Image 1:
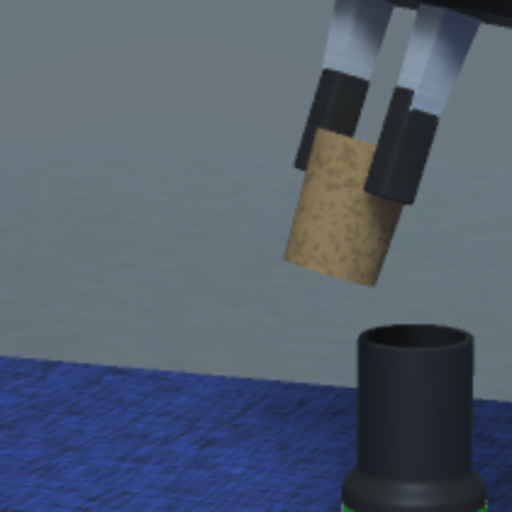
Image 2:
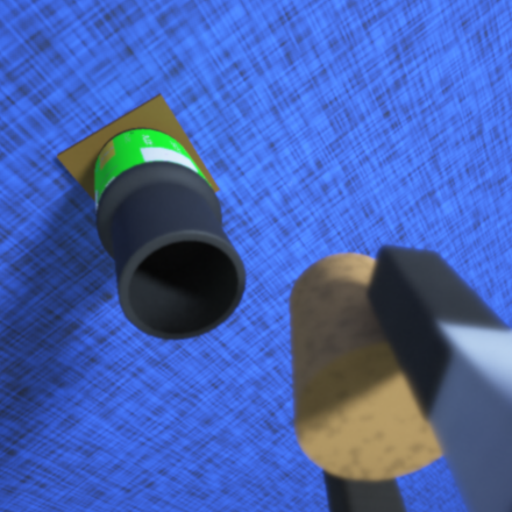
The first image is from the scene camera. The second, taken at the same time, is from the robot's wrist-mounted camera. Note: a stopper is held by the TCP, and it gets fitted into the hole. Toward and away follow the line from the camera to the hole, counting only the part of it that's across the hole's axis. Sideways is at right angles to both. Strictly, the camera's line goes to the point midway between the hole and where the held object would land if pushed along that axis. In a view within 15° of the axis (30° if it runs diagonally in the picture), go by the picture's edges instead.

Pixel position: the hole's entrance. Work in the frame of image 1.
(415, 336)
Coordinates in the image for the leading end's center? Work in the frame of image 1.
(329, 272)
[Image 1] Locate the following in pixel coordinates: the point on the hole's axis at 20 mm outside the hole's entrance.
(416, 252)
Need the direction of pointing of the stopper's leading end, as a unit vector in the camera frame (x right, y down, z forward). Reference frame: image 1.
[-0.29, 0.95, 0.12]
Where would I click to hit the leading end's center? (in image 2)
(343, 302)
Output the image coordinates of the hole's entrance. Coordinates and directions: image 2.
(186, 289)
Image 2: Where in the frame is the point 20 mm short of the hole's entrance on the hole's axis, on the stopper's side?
(206, 346)
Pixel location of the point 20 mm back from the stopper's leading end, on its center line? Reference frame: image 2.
(366, 367)
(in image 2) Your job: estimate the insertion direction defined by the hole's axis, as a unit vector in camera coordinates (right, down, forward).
[-0.38, -0.45, 0.81]
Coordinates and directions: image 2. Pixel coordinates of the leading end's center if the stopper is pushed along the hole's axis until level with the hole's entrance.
(304, 259)
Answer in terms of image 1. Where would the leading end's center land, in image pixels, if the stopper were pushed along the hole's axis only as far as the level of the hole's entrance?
(328, 355)
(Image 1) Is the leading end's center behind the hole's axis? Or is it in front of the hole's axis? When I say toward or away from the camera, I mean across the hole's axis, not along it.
In front
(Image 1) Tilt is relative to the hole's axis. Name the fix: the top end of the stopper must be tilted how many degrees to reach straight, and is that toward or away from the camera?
8 degrees toward the camera
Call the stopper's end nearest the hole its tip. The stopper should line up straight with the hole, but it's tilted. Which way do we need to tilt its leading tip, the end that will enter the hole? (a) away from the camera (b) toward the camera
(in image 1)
a
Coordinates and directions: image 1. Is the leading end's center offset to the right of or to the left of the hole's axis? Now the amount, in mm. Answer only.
20.1 mm left
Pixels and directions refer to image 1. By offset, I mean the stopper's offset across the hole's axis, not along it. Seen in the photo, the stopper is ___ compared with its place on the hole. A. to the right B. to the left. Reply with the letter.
B
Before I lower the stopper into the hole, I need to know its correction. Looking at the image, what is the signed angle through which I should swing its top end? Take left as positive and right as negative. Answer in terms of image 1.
17°
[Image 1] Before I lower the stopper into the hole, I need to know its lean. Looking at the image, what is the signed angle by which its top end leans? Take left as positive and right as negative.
-17°
